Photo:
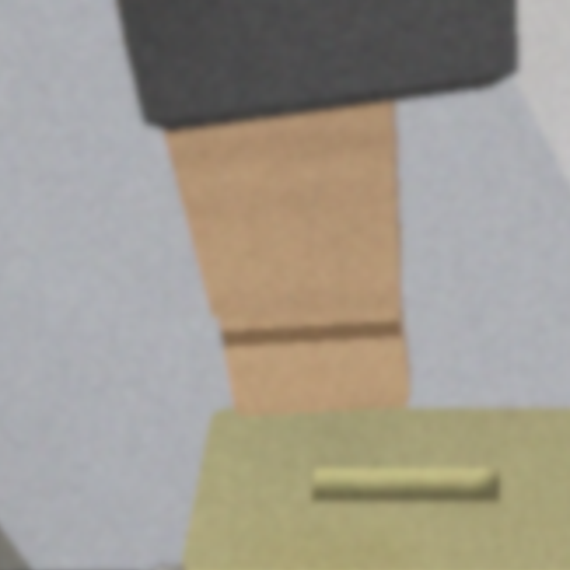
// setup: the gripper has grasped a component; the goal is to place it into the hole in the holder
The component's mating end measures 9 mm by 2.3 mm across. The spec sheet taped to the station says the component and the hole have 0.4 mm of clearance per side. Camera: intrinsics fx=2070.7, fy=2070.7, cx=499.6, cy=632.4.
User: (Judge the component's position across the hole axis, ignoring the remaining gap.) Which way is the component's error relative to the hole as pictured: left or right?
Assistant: Left
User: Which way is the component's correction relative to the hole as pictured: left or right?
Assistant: Right
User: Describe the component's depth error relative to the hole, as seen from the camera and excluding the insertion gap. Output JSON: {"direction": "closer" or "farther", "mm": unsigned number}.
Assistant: {"direction": "farther", "mm": 1.4}
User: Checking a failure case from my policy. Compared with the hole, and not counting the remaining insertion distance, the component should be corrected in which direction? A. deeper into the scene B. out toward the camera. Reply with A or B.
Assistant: B
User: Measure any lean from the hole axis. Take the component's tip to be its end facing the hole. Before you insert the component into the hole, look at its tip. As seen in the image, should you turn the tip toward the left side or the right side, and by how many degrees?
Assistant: The left side, 4.1 degrees
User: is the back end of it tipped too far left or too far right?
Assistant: left
